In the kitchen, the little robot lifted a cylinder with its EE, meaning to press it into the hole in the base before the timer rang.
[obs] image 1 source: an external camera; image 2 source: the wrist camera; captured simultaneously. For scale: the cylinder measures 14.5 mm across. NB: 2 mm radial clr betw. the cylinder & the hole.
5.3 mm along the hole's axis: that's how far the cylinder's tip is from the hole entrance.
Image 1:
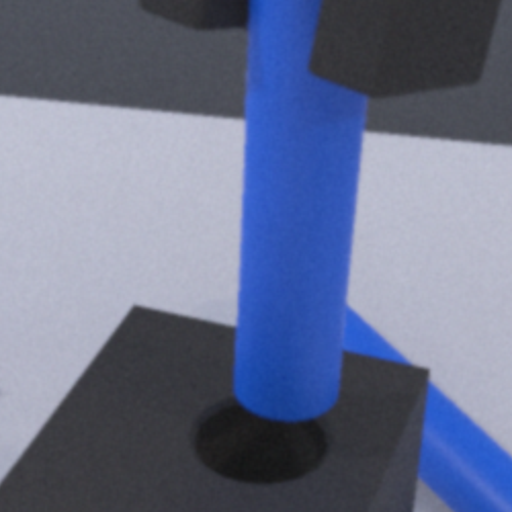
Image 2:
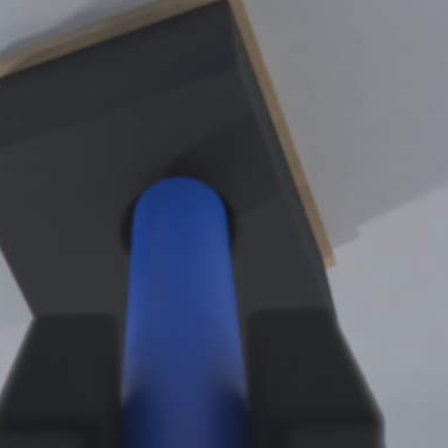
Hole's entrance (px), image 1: [261, 437]
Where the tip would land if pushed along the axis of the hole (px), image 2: [179, 204]
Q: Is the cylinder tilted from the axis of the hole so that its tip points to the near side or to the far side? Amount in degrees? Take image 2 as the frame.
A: Far side, 1°
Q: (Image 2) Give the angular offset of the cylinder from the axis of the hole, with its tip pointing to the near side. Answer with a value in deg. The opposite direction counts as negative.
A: -1
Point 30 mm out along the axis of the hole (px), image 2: [179, 338]
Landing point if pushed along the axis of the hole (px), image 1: [285, 418]
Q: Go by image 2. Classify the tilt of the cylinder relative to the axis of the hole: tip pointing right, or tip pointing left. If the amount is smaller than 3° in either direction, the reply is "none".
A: none
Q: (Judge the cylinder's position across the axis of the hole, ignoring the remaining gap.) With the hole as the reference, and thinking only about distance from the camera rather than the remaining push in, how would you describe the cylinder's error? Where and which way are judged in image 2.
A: Closer to the camera than the target
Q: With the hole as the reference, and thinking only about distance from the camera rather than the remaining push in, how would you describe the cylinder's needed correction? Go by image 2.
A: Further from the camera
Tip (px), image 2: [179, 219]
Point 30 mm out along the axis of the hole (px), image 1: [265, 250]
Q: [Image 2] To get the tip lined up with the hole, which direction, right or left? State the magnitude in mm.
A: Right, 0.2 mm
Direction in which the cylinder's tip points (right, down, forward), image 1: [-0.08, 0.76, 0.65]
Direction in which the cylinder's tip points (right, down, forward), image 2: [0.00, -0.36, 0.93]
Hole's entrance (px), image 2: [180, 233]
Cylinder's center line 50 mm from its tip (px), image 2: [184, 416]
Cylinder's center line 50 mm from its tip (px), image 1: [310, 42]
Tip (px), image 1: [286, 388]
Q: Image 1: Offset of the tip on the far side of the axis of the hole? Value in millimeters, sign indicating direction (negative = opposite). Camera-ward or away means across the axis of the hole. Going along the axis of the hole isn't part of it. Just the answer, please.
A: 4.4
